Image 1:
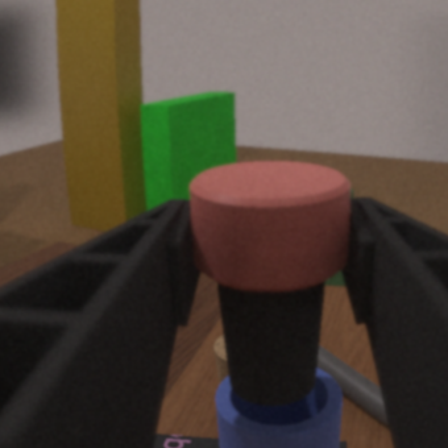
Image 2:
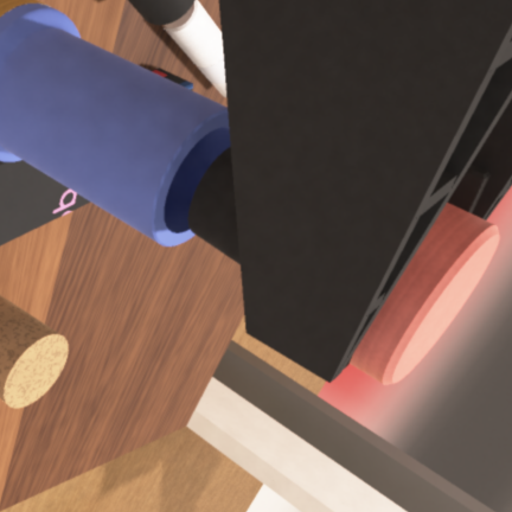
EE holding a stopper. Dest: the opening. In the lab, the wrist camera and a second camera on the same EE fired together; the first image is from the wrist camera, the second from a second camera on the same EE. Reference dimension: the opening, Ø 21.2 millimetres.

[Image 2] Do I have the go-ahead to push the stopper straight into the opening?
No. Move the stopper 1 mm towards the camera. Then push it straight in.
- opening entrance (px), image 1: [279, 394]
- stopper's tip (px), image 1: [272, 379]
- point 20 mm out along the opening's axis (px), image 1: [278, 314]
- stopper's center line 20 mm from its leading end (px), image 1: [271, 297]
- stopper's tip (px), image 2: [220, 190]
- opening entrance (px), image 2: [201, 182]
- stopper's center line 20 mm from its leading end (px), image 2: [312, 240]
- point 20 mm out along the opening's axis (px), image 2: [292, 231]
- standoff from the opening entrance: 3 mm
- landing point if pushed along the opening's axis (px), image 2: [205, 182]
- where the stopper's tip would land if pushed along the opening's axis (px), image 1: [272, 392]

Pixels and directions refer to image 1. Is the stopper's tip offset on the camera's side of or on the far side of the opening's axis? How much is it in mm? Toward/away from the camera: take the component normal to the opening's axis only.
1 mm to the far side

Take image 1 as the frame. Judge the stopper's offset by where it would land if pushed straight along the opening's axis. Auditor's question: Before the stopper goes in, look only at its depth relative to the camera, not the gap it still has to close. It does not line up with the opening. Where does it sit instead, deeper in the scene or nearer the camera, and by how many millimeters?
Deeper in the scene, 1 mm
